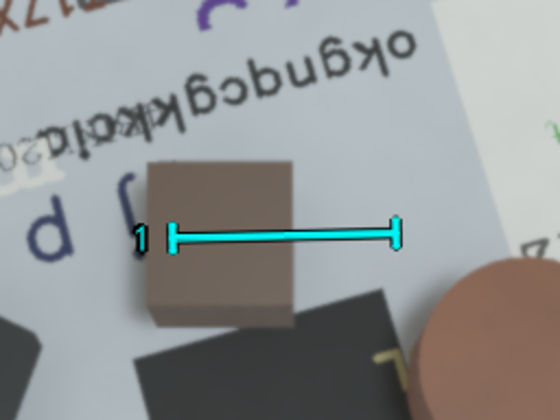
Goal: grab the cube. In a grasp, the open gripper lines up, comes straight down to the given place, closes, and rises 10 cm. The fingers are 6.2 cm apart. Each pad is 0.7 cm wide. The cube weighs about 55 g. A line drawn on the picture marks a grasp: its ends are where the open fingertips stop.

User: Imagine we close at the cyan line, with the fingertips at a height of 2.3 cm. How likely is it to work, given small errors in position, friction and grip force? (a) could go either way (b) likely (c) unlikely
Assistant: c
